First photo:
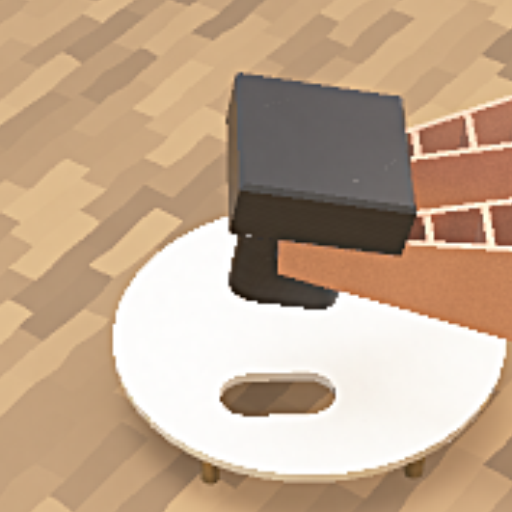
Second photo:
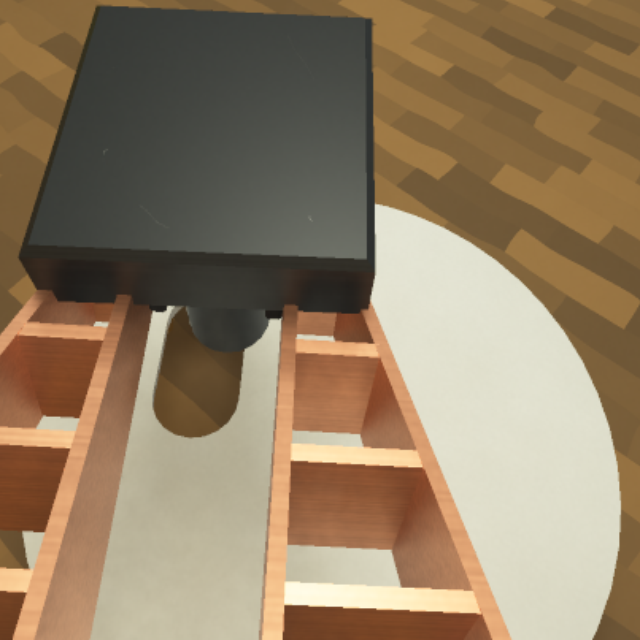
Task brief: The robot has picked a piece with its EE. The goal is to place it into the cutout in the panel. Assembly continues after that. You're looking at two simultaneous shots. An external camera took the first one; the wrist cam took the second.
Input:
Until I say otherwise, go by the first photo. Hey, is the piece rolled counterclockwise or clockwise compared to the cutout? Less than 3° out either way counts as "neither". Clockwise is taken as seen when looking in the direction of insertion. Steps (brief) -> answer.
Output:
Across its tip, its midline runs from (227, 280) to (337, 294)
Matched to the cutout, that would run from (227, 280) to (337, 294)
So it's rolled about 0°
Final answer: neither
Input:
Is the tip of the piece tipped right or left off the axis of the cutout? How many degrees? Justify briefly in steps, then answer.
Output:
Tip at (282, 287)
30 mm back along its center line: (313, 181)
If it were straight, that would be at (286, 175)
The difference has a component of 27.2 px right
At about 4.57 px/mm, that's 27.2 / 4.57 = 6.0 mm
Its upper end leans asin(6.0 / 30) = 12° that way, so its tip points left
Final answer: left, 12°
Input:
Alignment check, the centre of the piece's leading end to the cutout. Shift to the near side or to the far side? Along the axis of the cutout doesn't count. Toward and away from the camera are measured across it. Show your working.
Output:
The first photo: tip at (282, 287), cutout at (277, 393)
The second photo: tip at (235, 269), cutout at (201, 358)
Let g be the gap along the axis, d the offset away from the first photo's camera, and s the offset to the right in the first photo
s ≈ 0.5 mm
In the first photo it looks 24.5 mm out along the axis: 0.73 g + 0.69 d = 24.5
In the second photo it looks 5.6 mm across the axis (right is positive): 0.98 d - 0.22 s = 5.6
Solving: g = 28.1 mm, d = 5.8 mm
Final answer: near side
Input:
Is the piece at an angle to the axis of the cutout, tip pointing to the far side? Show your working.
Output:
If it were straight, the piece would be seen about 51° from end-on
It's seen about 50° from end-on
Its upper end leans 51 - 50 = 1° to the near side, so its tip points to the far side
Final answer: yes
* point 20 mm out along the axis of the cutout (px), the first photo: (279, 331)
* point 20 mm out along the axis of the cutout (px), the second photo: (200, 292)
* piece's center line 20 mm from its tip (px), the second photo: (228, 205)
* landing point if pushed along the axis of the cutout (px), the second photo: (232, 364)
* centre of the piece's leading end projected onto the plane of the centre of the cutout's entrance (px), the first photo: (279, 377)
